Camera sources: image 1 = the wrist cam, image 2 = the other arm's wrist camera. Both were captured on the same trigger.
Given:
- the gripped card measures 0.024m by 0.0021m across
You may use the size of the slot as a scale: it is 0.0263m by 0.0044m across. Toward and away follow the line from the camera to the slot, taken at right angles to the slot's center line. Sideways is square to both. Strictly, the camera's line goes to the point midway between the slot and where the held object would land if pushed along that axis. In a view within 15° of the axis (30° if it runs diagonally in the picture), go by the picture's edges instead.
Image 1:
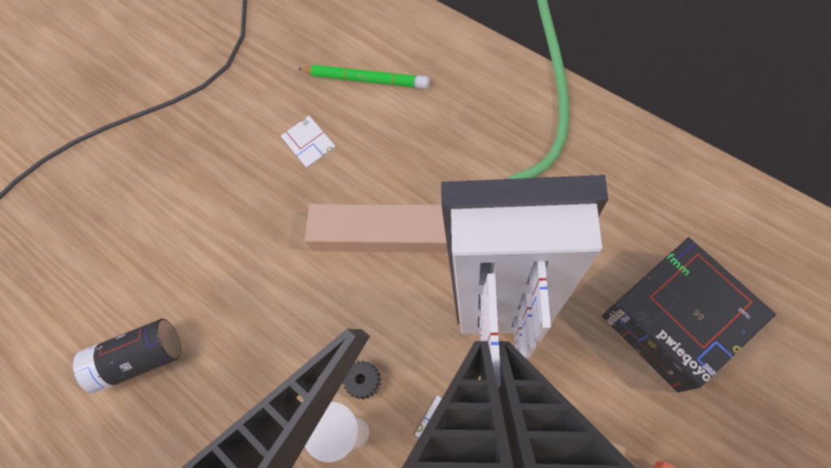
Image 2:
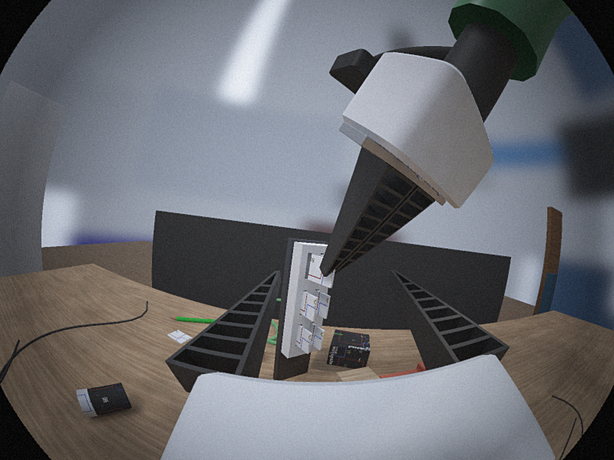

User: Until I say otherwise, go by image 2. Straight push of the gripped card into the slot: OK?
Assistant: Not yet. Turn the gripped card 3 deg counterclockwise, as seen from its back end. Then push it straight in.
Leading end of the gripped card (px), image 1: (488, 285)
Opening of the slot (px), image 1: (486, 275)
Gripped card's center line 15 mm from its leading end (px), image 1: (490, 332)
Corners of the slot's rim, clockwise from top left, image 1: (480, 262), (495, 262), (492, 285), (479, 286)
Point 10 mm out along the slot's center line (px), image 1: (488, 306)
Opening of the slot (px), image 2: (308, 266)
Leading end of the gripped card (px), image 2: (310, 267)
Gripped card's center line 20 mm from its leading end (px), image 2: (324, 271)
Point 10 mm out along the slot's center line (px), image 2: (314, 268)
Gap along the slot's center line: 3 mm
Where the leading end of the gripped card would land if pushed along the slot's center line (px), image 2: (308, 266)
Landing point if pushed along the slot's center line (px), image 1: (487, 275)
